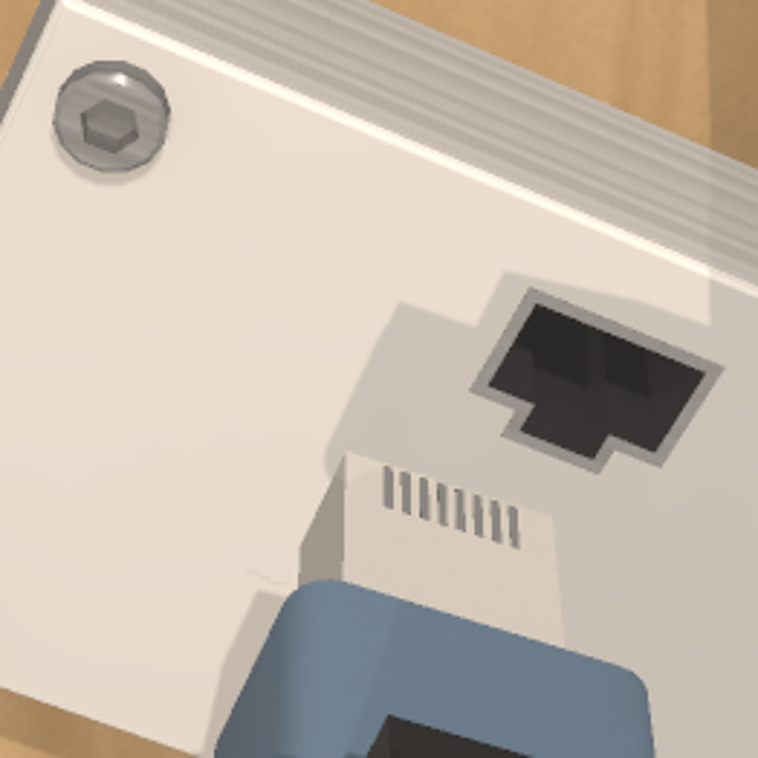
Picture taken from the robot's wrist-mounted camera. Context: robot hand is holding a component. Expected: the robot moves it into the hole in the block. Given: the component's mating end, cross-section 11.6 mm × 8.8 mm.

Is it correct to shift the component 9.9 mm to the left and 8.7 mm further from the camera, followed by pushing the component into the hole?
No. That move goes the wrong way. Twist the component 3 degrees clockwise, as seen from its back end. Move the component 9.9 mm to the right and 8.7 mm further from the camera. Then guide it straight in.
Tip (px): (426, 528)
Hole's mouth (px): (596, 379)
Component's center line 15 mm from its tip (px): (430, 718)
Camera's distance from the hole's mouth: 17.0 cm
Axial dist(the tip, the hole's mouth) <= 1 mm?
No
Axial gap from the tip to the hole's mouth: 26.4 mm
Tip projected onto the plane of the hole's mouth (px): (433, 264)
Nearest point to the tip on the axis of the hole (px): (614, 652)
